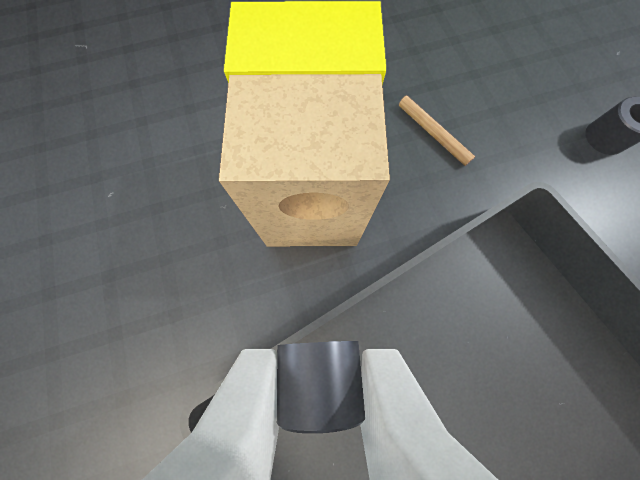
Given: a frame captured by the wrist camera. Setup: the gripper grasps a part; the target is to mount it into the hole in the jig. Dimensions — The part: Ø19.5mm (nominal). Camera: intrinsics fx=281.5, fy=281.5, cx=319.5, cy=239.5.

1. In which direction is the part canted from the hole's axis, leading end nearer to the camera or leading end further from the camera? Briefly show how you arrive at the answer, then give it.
If it were straight, the part would be seen about 94° from end-on
It's seen about 89° from end-on
Its rear end leans 94 - 89 = 5° nearer to the camera, so its leading end points further from the camera
Answer: Further
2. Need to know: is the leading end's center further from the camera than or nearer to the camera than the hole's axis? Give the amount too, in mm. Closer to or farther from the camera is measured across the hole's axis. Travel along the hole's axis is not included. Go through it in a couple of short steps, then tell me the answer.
Leading end at (318, 343), hole at (313, 207)
Gap along the axis ≈ 36.1 mm
Pushed straight in, it lands at (317, 204)
Its miss has a component of 3.1 px nearer to the camera
Scale that way ≈ 1.38 px/mm
Offset = 3.1 / 1.38 = 2.2 mm
Answer: 2.2 mm nearer
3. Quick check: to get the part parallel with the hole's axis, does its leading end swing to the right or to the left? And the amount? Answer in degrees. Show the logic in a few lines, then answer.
Leading end at (318, 343)
10 mm back along its center line: (319, 389)
If it were straight, that would be at (318, 389)
The difference has a component of 1.7 px to the right
At about 4.34 px/mm, that's 1.7 / 4.34 = 0.4 mm
Its rear end leans asin(0.4 / 10) = 2° that way, so its leading end points to the left
Answer: 2 degrees right
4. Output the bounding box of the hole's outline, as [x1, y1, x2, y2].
[278, 192, 349, 219]
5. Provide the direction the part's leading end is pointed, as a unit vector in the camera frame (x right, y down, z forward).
[-0.05, -0.93, 0.36]
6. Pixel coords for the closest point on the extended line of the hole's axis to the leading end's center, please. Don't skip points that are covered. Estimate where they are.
(314, 342)
